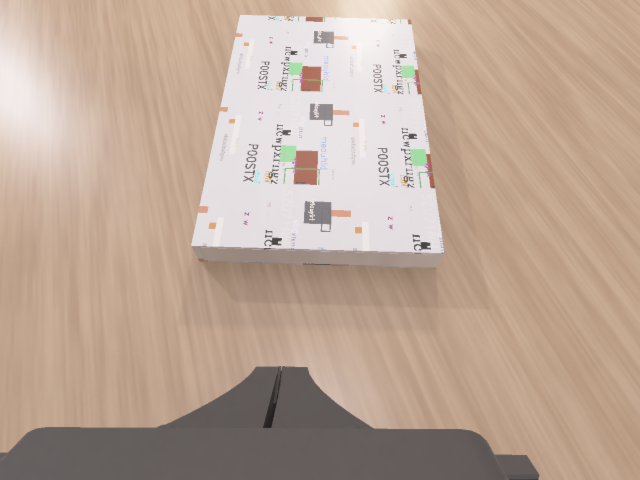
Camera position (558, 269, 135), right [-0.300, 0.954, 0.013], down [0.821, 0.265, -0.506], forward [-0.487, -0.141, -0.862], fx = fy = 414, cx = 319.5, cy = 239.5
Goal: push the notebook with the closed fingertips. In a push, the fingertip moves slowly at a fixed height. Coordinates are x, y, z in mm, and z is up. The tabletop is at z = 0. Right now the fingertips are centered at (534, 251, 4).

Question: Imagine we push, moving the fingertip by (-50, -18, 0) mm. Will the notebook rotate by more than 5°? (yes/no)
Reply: no
